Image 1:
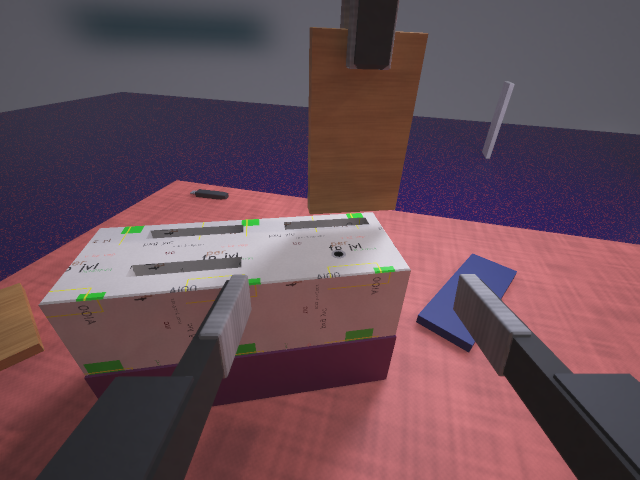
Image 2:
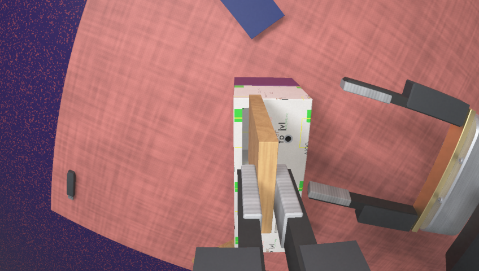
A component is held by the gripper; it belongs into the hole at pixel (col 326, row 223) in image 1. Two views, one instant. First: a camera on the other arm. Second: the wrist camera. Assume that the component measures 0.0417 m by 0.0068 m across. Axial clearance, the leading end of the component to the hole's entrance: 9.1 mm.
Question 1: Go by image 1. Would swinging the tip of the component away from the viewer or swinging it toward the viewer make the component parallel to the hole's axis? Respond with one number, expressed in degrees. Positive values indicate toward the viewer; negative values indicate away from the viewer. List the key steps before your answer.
If it were straight, the component would be seen about 63° from end-on
It's seen about 63° from end-on
Its tail end leans 63 - 63 = 0°
Answer: 0
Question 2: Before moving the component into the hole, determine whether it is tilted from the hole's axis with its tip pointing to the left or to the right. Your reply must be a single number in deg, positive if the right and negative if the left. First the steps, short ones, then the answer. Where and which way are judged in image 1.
Tip at (351, 208)
50 mm back along its center line: (363, 94)
If it were straight, that would be at (361, 94)
The difference has a component of 1.0 px to the right
At about 2.57 px/mm, that's 1.0 / 2.57 = 0.4 mm
Its tail end leans asin(0.4 / 50) = 0° that way
Answer: 0
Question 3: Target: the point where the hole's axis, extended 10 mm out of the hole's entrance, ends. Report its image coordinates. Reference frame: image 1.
(327, 205)
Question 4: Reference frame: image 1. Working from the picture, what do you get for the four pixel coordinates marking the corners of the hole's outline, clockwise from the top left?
(283, 222), (365, 217), (369, 224), (285, 229)
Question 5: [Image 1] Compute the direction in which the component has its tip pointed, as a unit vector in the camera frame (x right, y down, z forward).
[-0.04, 0.82, 0.57]
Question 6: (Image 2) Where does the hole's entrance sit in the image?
(247, 138)
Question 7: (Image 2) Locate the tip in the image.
(254, 127)
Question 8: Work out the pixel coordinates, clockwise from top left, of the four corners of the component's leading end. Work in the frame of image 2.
(249, 94), (260, 94), (258, 158), (248, 158)
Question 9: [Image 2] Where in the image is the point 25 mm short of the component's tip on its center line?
(257, 144)
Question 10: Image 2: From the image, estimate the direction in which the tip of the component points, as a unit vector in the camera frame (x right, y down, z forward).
[-0.01, -0.39, 0.92]
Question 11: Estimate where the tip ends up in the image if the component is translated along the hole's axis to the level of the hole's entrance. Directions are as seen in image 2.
(253, 122)
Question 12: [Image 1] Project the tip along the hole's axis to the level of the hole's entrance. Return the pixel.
(350, 225)
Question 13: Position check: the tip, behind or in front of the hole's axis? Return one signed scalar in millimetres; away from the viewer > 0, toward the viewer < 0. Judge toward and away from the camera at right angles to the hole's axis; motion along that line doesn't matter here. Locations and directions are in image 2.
-10.6
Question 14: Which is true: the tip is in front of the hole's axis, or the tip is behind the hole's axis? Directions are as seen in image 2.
in front
